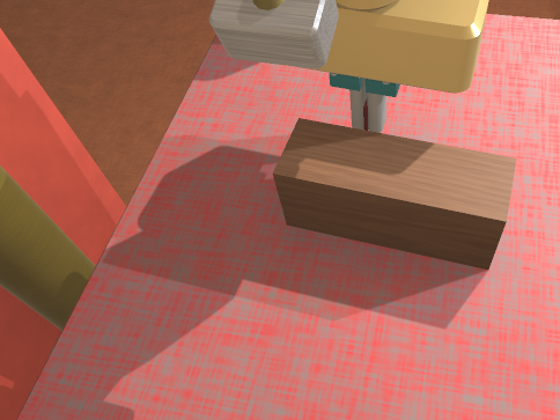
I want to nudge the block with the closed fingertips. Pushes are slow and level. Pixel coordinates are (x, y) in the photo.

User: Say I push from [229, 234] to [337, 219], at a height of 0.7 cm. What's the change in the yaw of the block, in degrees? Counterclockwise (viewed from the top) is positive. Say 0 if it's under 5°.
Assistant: -17
